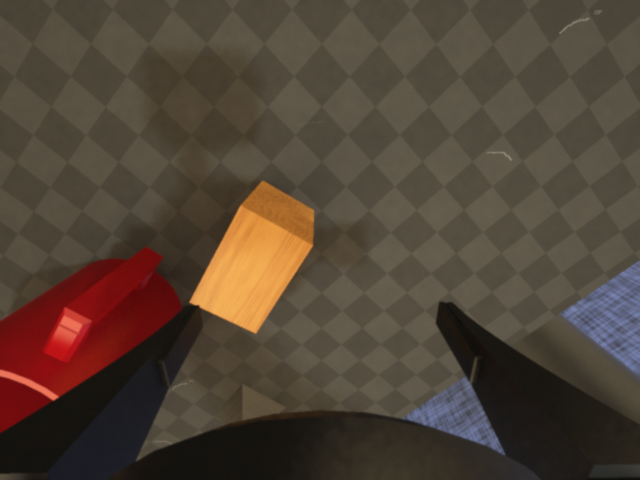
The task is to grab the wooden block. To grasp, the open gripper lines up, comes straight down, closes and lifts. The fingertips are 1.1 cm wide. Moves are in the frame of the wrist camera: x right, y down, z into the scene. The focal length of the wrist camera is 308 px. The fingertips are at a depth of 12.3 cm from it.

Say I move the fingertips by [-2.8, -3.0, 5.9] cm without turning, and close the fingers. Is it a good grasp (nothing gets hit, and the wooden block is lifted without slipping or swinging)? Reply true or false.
true

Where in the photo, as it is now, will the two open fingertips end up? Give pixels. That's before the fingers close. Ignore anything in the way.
[191, 240] and [351, 238]

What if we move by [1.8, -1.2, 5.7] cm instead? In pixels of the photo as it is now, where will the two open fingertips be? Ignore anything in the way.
[270, 271] and [430, 269]

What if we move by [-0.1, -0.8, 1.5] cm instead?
[211, 289] and [420, 287]
